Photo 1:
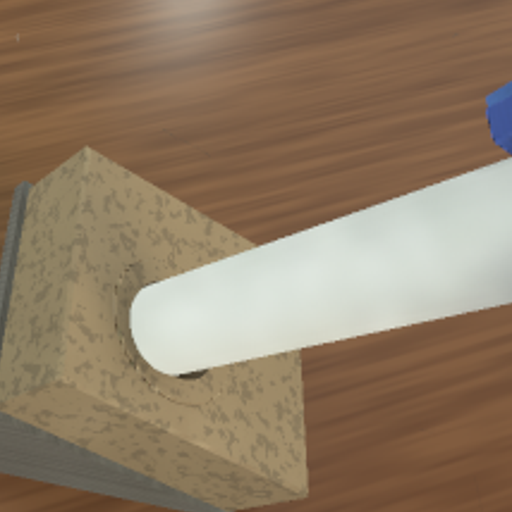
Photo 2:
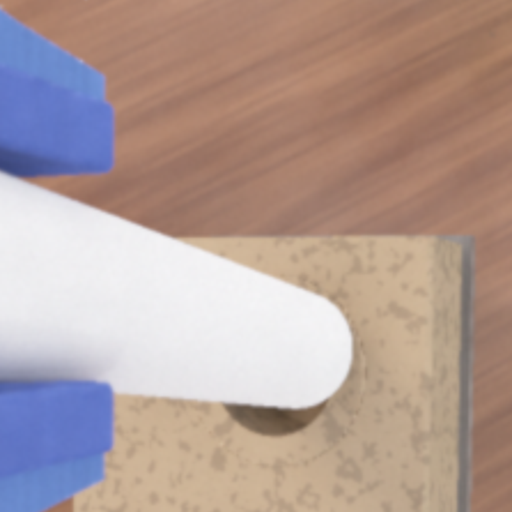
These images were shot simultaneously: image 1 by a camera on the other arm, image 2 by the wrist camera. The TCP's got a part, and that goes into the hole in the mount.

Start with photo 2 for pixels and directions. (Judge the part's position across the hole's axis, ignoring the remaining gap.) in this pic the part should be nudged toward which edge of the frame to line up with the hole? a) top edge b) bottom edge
b

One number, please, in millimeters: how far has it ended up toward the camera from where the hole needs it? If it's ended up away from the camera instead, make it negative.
+8 mm

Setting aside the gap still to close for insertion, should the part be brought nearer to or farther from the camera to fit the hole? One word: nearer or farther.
farther

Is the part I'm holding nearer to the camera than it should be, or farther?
It's nearer than it should be.

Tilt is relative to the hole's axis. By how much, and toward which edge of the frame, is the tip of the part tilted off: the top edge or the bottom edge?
7° toward the bottom edge
